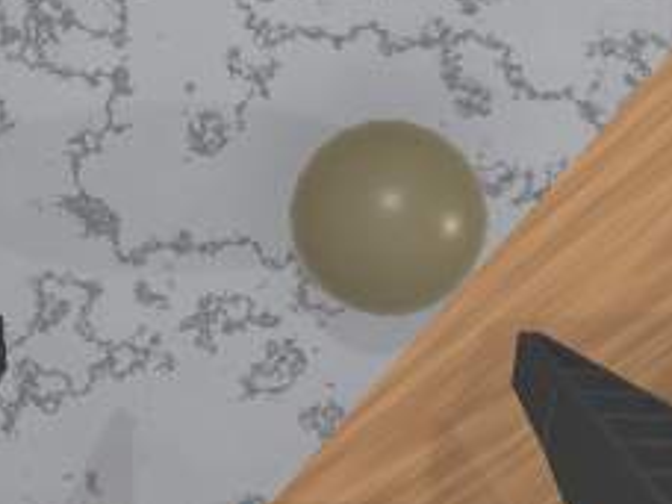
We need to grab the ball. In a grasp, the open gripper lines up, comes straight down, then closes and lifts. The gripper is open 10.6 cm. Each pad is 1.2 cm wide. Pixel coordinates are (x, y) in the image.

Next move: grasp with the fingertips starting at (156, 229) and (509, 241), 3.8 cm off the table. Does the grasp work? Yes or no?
Yes
